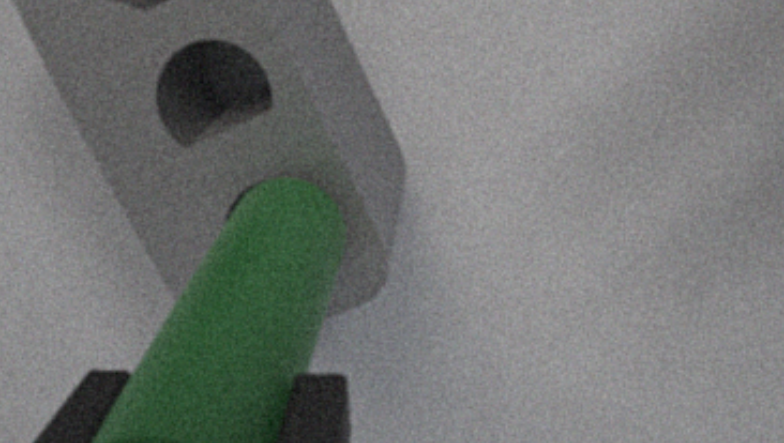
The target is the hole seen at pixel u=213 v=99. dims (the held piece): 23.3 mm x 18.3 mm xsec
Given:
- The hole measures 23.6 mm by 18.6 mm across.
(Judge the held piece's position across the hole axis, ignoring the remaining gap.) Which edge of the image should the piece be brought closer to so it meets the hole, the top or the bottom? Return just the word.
top
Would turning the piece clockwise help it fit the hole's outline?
No.
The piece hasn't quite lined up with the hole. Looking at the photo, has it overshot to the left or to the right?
It has overshot to the right.
